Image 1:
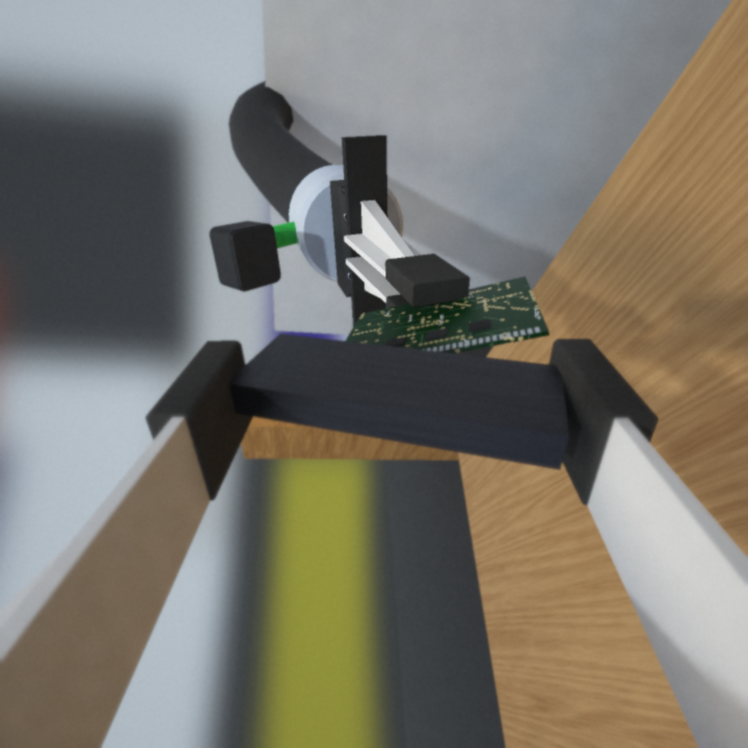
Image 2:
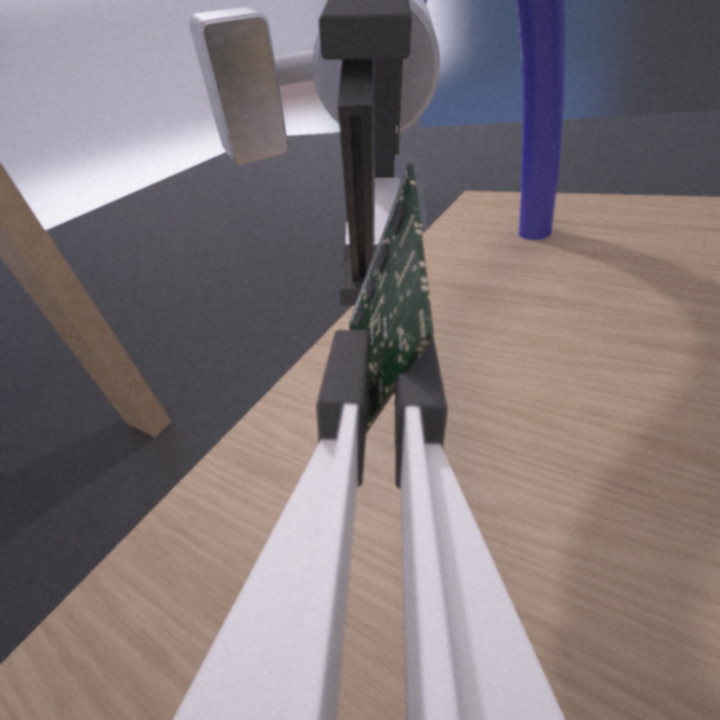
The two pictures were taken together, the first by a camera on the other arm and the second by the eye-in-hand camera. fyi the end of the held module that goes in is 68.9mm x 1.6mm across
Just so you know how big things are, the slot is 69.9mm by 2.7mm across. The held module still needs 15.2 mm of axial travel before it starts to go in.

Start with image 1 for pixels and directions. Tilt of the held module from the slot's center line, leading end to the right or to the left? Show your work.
Leading end at (429, 356)
30 mm back along its center line: (435, 320)
If it were straight, that would be at (445, 317)
The difference has a component of 8.1 px to the left
At about 2.77 px/mm, that's 8.1 / 2.77 = 2.9 mm
Its back end leans asin(2.9 / 30) = 6° that way, so its leading end points to the right
Final answer: Right
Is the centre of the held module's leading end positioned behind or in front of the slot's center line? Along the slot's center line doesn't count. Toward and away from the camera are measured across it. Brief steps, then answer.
Image 1: leading end at (429, 356), slot at (408, 362)
Image 2: leading end at (375, 258), slot at (359, 216)
Let g be the gap along the axis, d the offset away from image 1's camera, and s the offset to the right in image 1
s ≈ 4.9 mm
In image 1 it looks 4.7 mm out along the axis: 0.53 g - 0.85 d + 0.03 s = 4.7
In image 2 it looks 5.7 mm across the axis (right is positive): 0.92 d + 0.4 s = 5.7
Solving: g = 15.1 mm, d = 4.1 mm
Final answer: Behind
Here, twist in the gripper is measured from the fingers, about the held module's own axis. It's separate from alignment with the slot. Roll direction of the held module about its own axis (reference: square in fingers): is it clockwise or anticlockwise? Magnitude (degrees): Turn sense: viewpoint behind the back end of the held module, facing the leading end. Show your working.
Across its leading end, its midline runs from (330, 374) to (544, 334)
Square in the fingers, that would run from (325, 349) to (543, 362)
So it's rolled about 16° clockwise
Final answer: Clockwise, 16°
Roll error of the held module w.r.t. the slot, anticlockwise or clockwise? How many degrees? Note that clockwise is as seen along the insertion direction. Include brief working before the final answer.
Across its leading end, its midline runs from (330, 374) to (544, 334)
Matched to the slot, that would run from (325, 349) to (543, 363)
So it's rolled about 16° clockwise
Final answer: Clockwise, 16°
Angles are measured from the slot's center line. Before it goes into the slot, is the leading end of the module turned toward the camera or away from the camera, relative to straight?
toward
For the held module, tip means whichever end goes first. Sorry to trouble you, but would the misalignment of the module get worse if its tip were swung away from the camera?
No
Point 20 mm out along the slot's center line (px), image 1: (422, 331)
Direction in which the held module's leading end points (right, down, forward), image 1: [-0.18, 0.47, -0.86]
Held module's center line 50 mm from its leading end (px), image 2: (378, 392)
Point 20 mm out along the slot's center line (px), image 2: (357, 263)
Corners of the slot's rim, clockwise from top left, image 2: (349, 117), (360, 117), (366, 278), (359, 278)
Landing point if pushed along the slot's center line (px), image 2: (376, 223)
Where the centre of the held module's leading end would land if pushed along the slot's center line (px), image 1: (419, 381)
